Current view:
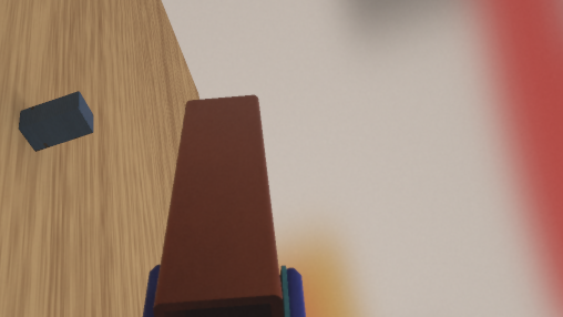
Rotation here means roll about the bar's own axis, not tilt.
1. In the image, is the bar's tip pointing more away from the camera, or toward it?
Away
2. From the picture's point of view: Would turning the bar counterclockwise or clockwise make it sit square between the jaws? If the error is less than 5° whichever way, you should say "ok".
Clockwise
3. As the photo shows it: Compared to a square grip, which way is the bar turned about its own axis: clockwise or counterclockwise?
Counterclockwise
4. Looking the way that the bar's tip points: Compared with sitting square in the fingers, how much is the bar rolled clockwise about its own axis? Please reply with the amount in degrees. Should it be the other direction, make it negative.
-7
